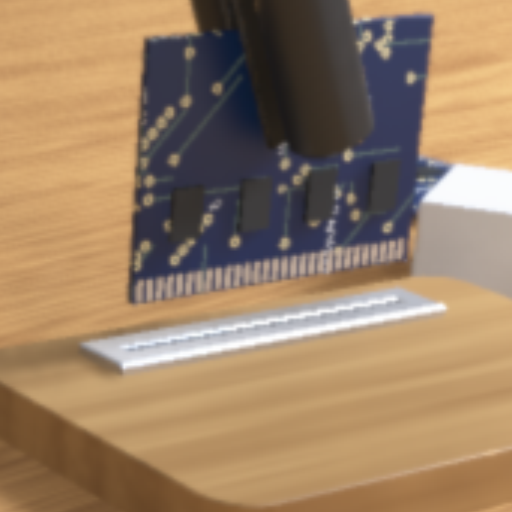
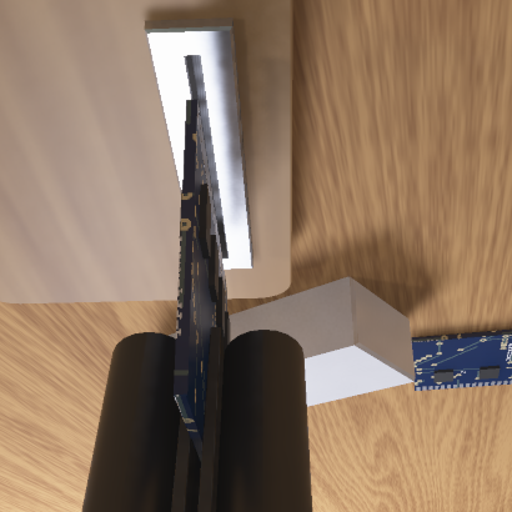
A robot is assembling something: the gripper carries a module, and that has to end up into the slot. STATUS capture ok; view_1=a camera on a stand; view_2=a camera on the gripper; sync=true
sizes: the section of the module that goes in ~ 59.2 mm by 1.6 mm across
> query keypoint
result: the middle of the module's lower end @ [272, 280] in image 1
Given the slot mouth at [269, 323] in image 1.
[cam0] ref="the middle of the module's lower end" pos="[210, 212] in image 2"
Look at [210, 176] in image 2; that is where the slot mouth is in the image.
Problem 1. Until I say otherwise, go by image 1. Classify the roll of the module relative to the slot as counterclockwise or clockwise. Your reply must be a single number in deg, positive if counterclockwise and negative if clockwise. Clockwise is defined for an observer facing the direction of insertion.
0
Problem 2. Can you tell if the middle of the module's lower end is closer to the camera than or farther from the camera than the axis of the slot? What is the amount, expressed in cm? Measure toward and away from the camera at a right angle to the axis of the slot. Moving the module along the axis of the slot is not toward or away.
Farther, 0.01 cm
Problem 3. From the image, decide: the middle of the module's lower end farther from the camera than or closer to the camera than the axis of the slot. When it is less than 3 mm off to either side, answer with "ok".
ok
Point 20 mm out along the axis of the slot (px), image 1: [279, 208]
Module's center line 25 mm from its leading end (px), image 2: [207, 348]
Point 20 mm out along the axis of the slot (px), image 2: [208, 277]
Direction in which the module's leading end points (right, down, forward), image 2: [0.00, -0.89, 0.46]
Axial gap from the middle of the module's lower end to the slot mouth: 0.75 cm
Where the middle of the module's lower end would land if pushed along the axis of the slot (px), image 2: [211, 176]
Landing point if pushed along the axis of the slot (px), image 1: [269, 323]
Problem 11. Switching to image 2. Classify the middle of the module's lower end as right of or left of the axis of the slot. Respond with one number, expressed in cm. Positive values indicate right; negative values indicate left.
+0.01
